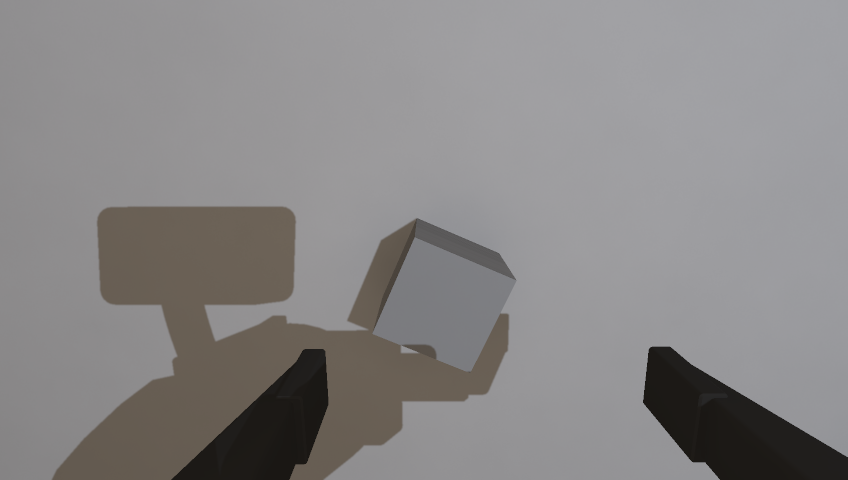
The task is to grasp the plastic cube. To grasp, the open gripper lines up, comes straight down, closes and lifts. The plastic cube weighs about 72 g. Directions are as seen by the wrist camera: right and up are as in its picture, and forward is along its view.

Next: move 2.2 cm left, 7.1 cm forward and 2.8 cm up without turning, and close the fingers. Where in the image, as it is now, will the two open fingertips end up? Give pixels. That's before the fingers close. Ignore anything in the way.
[312, 267] and [519, 266]

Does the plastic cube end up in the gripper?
Yes

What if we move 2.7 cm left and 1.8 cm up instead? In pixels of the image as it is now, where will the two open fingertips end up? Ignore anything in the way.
[237, 318] and [554, 315]

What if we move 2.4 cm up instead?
[328, 298] and [646, 295]

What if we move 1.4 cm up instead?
[326, 331] and [644, 328]

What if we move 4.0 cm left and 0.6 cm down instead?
[193, 396] and [510, 394]
